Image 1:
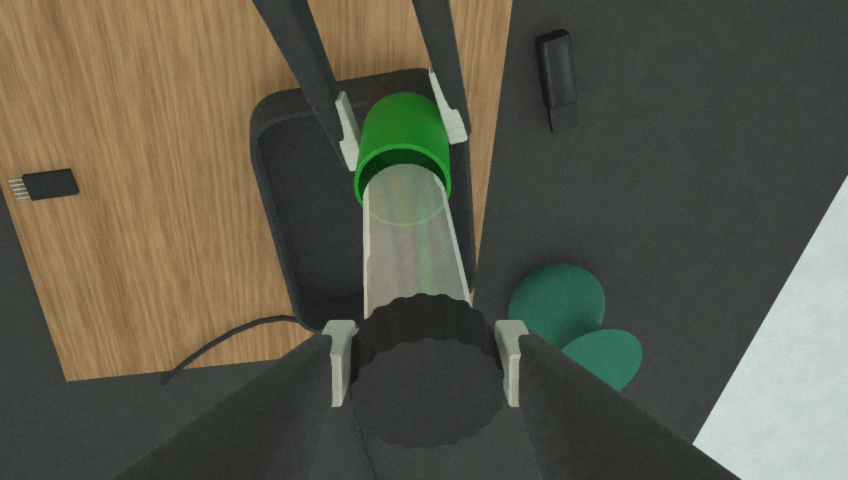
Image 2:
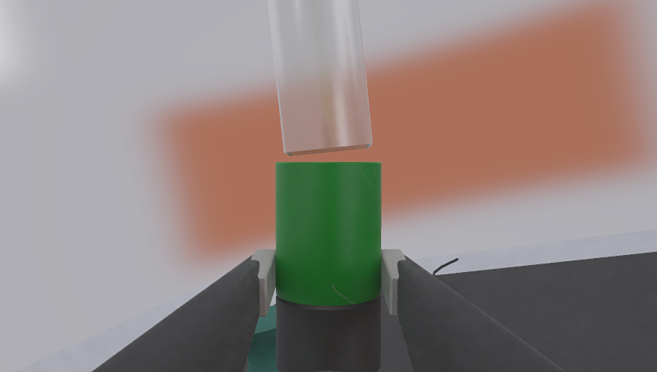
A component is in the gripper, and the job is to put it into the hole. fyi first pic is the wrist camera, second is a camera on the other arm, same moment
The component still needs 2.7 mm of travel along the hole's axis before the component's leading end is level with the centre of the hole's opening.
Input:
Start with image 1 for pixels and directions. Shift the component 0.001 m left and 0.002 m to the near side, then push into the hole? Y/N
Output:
No. Tilt the component's rear end 5° left and 4° to the far side, pivoting on its leading end. Then make that move, and guide it straight in.

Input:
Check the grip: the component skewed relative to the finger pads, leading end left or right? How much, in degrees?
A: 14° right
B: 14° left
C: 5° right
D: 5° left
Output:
D
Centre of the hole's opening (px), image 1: [402, 187]
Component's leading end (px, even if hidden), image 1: [404, 199]
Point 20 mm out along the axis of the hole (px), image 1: [400, 228]
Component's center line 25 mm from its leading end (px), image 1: [410, 249]
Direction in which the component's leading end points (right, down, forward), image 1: [-0.09, -0.55, 0.83]
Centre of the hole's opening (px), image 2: [328, 162]
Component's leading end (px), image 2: [328, 151]
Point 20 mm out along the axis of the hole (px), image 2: [328, 85]
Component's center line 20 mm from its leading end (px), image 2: [320, 76]
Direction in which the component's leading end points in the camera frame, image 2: [0.10, 0.99, 0.07]
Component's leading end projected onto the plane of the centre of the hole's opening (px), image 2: [328, 162]
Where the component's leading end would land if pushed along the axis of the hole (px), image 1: [404, 194]

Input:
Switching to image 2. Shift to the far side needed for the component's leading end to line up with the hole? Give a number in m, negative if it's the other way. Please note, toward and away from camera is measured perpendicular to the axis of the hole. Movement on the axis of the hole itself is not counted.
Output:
-0.002

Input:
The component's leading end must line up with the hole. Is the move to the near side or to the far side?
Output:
Near side
